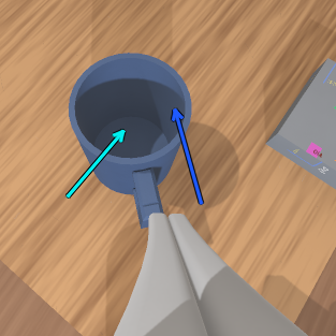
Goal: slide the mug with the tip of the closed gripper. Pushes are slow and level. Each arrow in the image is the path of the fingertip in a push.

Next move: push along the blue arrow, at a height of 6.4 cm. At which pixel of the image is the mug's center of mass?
[132, 144]

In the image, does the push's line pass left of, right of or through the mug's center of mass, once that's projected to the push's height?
Right of it

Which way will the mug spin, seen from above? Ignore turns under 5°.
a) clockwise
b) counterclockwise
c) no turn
b
